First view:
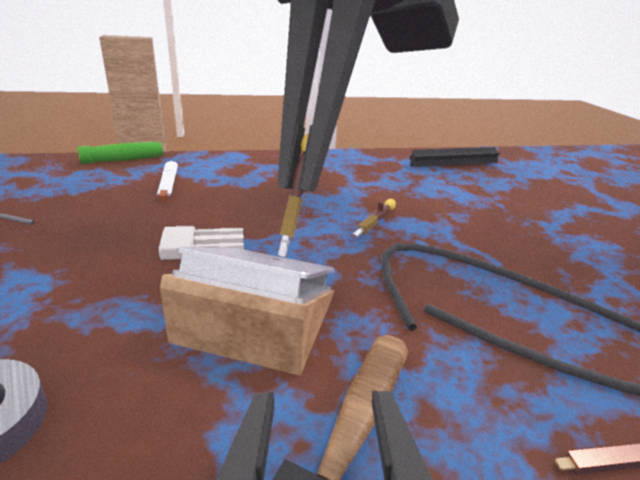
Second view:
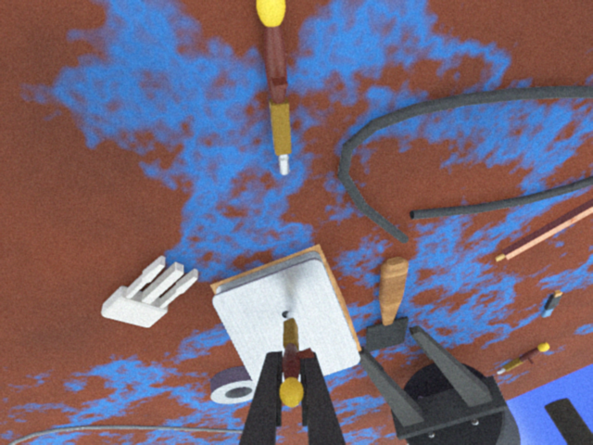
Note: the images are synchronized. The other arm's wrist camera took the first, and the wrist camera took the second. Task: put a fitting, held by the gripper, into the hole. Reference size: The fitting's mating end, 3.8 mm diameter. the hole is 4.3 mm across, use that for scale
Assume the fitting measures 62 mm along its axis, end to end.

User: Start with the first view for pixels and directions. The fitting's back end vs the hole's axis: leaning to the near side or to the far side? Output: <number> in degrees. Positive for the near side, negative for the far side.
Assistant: -4
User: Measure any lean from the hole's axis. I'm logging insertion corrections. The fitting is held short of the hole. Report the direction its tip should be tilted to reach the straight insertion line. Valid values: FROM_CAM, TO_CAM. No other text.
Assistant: FROM_CAM
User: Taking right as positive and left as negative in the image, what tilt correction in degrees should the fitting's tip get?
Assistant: 3°
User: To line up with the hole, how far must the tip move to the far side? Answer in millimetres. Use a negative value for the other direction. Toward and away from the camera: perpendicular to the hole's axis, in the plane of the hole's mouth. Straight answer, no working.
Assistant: 0.6
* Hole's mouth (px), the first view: (276, 259)
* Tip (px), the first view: (281, 255)
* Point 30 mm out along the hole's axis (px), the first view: (287, 198)
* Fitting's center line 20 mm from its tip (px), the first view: (291, 216)
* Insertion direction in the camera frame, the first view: [-0.18, 0.98, 0.00]
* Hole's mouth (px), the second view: (286, 314)
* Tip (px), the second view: (290, 315)
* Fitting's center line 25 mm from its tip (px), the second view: (290, 341)
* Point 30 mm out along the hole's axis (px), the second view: (285, 352)
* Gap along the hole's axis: 2.1 mm
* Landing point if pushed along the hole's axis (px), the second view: (290, 312)
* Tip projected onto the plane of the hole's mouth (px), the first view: (280, 260)
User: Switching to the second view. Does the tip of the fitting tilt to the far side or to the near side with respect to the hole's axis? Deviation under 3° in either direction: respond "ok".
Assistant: Far side
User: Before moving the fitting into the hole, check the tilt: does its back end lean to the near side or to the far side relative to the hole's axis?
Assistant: Near side
